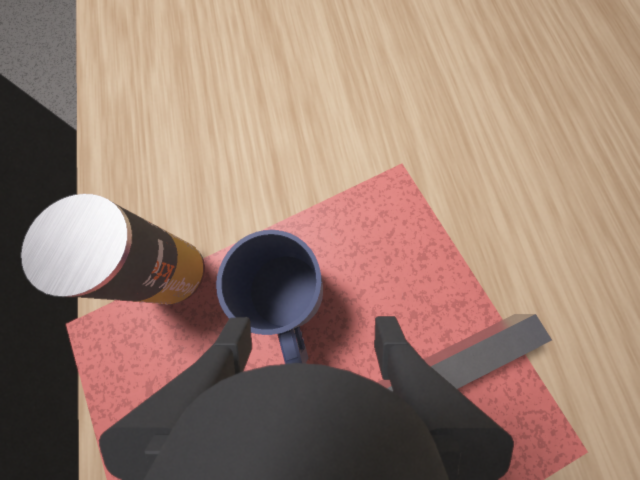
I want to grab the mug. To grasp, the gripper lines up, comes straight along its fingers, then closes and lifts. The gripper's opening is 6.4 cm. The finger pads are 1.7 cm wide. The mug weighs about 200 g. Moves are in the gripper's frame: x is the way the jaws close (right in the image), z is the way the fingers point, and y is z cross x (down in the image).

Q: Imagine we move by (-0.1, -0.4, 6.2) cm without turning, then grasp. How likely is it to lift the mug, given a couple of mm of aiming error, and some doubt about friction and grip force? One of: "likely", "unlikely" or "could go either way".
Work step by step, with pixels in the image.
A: Open fingertips: (269, 279) and (358, 278)
Their height above the table: 8.5 cm
Way in: clear.
The fingers overlap it by 0.8 cm from their tips.
Width at the pads: 0.4 cm
Once gripped, the pads press on it about 10° from head-on.
Weight: about 200 g
Center of mass: (281, 293)
The pads can hold that.
Answer: likely

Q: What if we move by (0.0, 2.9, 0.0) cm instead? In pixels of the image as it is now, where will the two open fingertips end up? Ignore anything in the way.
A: (255, 379) and (372, 379)

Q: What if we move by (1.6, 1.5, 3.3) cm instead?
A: (290, 324) and (389, 323)

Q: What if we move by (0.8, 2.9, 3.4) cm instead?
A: (280, 343) and (377, 342)

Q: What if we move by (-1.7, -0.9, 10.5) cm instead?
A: (260, 254) and (334, 253)

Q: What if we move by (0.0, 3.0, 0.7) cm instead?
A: (258, 373) and (370, 372)

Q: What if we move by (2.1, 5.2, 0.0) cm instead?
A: (295, 413) and (409, 412)

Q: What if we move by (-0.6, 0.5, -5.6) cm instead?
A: (196, 439) and (382, 439)

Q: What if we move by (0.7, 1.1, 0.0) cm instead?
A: (266, 351) and (387, 351)
